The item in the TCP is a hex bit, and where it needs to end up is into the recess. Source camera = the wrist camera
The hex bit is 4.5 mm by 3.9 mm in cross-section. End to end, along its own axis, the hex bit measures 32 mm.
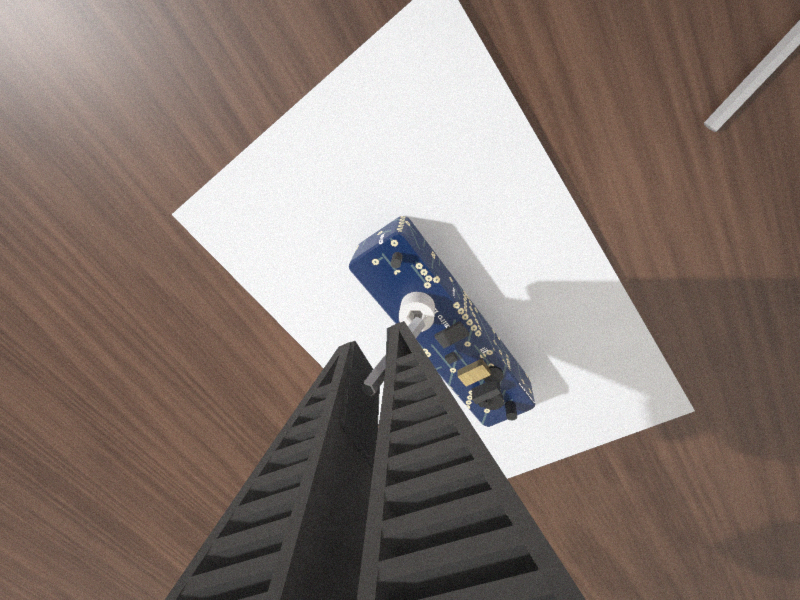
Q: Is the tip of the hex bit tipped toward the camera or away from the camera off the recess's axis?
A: toward
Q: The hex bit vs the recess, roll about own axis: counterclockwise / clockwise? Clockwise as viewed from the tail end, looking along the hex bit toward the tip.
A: clockwise
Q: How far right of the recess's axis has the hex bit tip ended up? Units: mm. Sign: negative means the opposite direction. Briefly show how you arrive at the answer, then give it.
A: Tip at [419, 322], recess at [416, 317]
Gap along the axis ≈ 2.1 mm
Pushed straight in, it lands at [419, 318]
Its miss has a component of 3.4 px right
Scale that way ≈ 3.27 px/mm
Offset = 3.4 / 3.27 = 1.0 mm
Final answer: +1.0
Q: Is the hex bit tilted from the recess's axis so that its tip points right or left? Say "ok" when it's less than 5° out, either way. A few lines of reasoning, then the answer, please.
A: Tip at [419, 322]
30 mm back along its center line: [370, 385]
If it were straight, that would be at [410, 390]
The difference has a component of 40.4 px left
At about 3.99 px/mm, that's 40.4 / 3.99 = 10.1 mm
Its tail end leans asin(10.1 / 30) = 20° that way, so its tip points right
Final answer: right
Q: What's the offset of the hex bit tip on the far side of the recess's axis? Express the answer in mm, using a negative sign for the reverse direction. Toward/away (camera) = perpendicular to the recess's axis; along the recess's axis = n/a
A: +0.3
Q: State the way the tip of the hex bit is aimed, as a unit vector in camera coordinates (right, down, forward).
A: [0.44, -0.49, 0.75]
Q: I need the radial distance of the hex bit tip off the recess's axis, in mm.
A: 1.1
